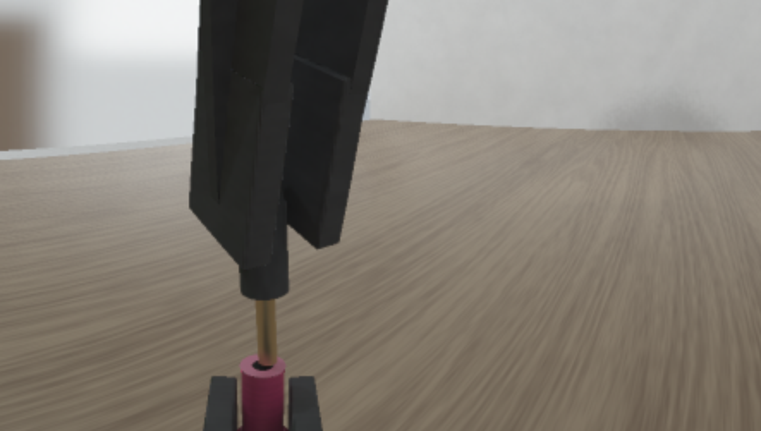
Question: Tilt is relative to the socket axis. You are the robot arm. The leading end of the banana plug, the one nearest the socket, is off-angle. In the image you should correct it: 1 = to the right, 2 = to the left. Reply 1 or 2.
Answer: 2

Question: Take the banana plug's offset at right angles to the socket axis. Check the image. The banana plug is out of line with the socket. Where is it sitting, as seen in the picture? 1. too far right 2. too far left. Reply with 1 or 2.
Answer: 1

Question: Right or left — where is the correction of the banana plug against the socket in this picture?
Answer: Left

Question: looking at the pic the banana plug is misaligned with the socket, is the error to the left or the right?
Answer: to the right
